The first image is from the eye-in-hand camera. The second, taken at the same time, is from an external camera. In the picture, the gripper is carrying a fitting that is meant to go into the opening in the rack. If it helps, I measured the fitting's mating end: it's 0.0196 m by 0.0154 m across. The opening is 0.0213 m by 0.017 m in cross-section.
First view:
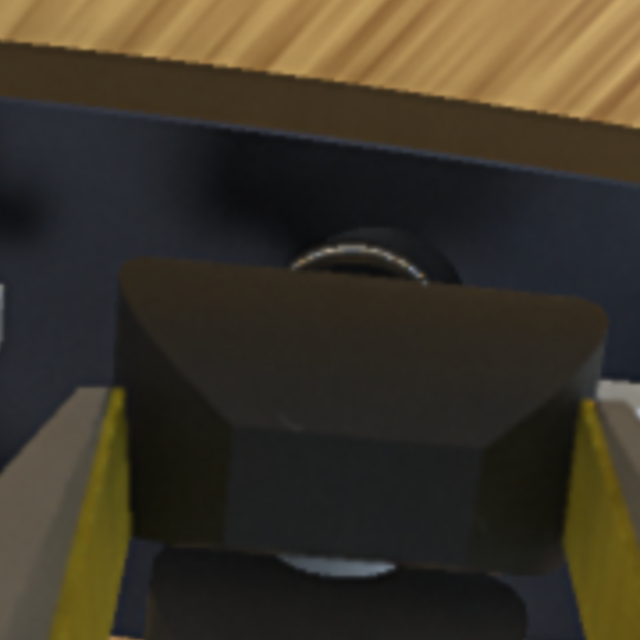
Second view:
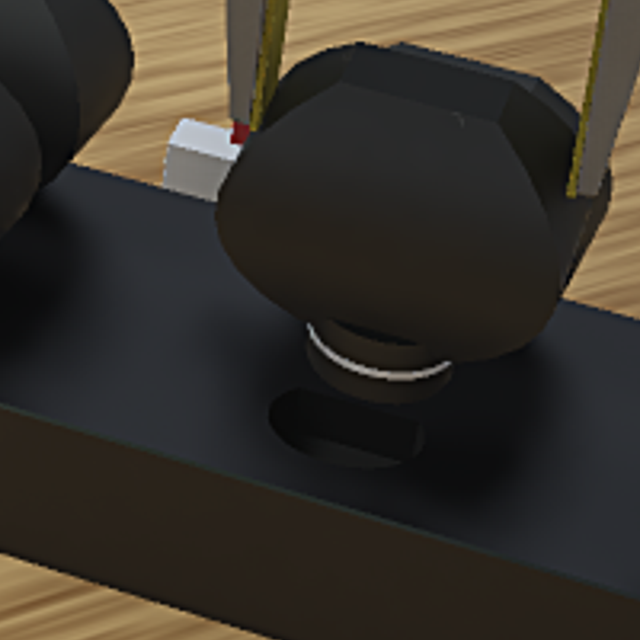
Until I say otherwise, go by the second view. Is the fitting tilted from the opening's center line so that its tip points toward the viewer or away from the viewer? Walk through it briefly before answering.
If it were straight, the fitting would be seen about 62° from end-on
It's seen about 55° from end-on
Its rear end leans 62 - 55 = 7° toward the viewer, so its tip points away from the viewer
Answer: away

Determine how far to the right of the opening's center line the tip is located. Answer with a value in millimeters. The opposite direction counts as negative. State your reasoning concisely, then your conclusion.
Tip at [378, 360], opening at [346, 425]
Gap along the axis ≈ 13.4 mm
Pushed straight in, it lands at [363, 448]
Its miss has a component of 21.2 px to the right
Scale that way ≈ 7.54 px/mm
Offset = 21.2 / 7.54 = 2.8 mm
Answer: 2.8

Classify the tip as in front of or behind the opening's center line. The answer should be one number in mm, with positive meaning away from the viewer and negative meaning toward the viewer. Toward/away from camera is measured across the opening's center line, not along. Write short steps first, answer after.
The second view: tip at [378, 360], opening at [346, 425]
The first view: tip at [351, 322], opening at [376, 310]
Let g be the gap along the axis, d the offset away from the second view's camera, and s the offset to the right in the second view
s ≈ 2.8 mm
In the second view it looks 9.1 mm out along the axis: 0.87 g + 0.49 d = 9.1
In the first view it looks 1.1 mm out along the axis: 0.43 g + 0.9 d - 0.02 s = 1.1
Solving: g = 13.3 mm, d = -5.1 mm
Answer: -5.1
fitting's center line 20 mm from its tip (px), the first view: [351, 391]
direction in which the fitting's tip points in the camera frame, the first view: [0.03, -0.40, 0.92]
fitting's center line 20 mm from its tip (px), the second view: [400, 234]
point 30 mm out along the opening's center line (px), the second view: [378, 227]
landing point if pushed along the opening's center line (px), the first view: [350, 271]

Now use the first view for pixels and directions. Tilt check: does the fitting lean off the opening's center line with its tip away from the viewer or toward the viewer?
away

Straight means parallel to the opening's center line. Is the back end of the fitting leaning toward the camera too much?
Yes
